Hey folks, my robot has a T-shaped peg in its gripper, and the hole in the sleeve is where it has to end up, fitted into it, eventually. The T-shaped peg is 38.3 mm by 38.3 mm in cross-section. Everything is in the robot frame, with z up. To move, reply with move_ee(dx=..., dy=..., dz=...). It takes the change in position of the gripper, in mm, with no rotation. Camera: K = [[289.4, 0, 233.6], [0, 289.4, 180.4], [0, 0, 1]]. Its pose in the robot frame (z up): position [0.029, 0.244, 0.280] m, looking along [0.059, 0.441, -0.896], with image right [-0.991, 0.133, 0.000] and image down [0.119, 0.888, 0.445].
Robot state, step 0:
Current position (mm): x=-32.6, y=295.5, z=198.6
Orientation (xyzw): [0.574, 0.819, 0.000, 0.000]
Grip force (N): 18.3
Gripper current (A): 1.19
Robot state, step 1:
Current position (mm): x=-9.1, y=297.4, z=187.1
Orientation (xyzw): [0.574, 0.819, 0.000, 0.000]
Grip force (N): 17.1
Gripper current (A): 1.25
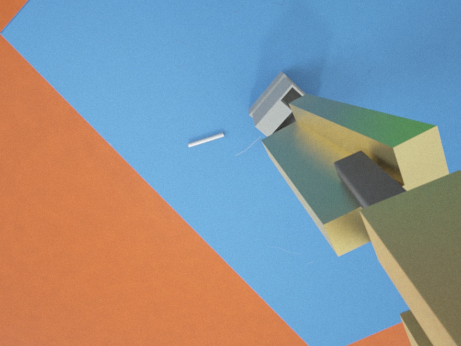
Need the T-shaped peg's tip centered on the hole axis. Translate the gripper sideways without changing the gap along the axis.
move_ee(dx=-7.8, dy=3.6, dz=0.0)
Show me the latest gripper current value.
1.25 A
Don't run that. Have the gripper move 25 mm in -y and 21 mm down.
move_ee(dx=0.0, dy=-25.0, dz=-21.0)
